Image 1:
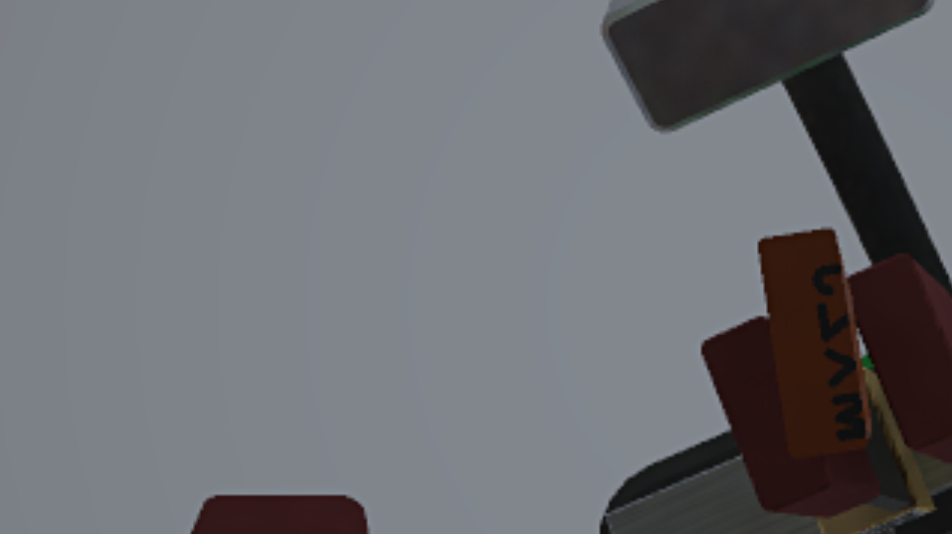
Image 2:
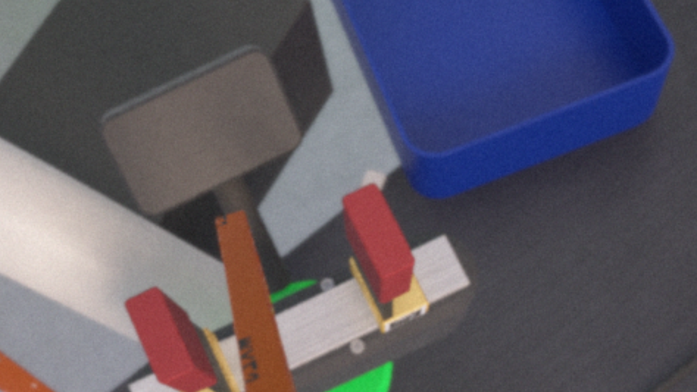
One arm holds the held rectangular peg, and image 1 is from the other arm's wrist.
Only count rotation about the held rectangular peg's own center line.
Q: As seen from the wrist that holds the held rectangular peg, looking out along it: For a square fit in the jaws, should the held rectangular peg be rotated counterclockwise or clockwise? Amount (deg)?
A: Clockwise, 15°

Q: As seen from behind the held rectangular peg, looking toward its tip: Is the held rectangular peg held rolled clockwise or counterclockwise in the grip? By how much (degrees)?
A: Counterclockwise, 15°

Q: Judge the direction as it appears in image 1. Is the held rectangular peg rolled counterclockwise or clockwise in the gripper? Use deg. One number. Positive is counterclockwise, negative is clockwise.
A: -15
